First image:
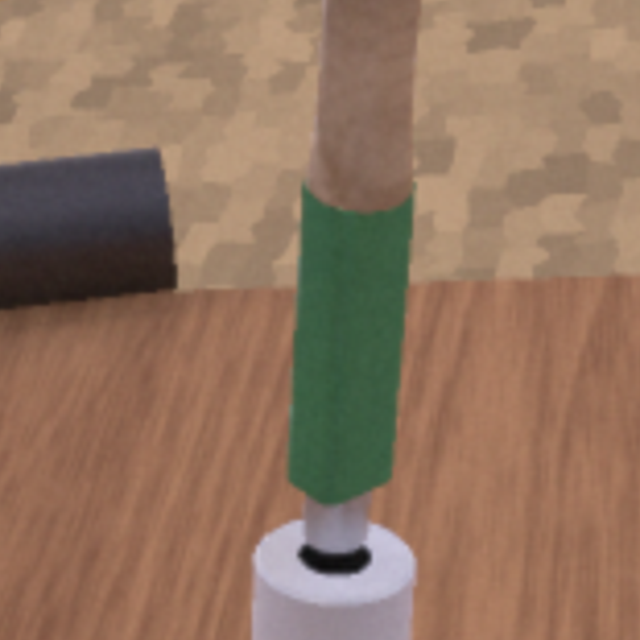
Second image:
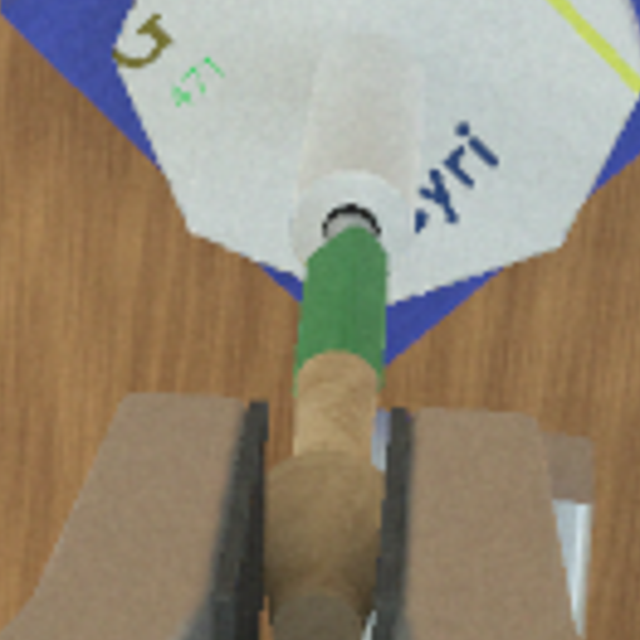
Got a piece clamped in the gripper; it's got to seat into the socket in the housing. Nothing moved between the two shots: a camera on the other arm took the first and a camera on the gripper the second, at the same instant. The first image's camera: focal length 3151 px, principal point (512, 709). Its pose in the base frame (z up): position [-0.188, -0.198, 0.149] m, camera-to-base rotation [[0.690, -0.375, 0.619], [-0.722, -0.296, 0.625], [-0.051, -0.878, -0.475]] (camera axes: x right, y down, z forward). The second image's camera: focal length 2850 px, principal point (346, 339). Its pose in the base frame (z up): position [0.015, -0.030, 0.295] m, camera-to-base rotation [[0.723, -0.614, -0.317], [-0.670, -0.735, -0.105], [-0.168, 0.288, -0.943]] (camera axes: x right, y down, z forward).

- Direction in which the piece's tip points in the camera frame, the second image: [0.04, -0.47, 0.88]
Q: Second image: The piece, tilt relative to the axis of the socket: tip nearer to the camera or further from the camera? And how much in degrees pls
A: Nearer, 4°
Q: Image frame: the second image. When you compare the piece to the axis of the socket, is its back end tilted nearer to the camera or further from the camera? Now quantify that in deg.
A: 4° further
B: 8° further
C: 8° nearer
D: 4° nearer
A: A
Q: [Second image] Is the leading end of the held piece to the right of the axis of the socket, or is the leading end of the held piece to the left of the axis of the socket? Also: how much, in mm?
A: 0 mm
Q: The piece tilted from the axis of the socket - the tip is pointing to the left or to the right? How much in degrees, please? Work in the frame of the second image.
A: Left, 1°
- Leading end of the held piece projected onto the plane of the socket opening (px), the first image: (334, 554)
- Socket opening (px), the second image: (351, 231)
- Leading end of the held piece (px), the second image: (349, 236)
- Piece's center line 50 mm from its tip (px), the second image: (324, 539)
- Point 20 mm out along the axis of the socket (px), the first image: (348, 298)
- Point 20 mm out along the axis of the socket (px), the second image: (339, 322)
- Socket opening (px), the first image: (335, 556)
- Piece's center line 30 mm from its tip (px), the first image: (361, 149)
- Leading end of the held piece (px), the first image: (335, 534)
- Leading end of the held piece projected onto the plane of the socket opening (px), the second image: (350, 229)
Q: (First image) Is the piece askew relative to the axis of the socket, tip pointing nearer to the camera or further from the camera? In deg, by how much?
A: Further, 4°
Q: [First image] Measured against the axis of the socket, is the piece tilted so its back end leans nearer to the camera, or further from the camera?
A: Nearer
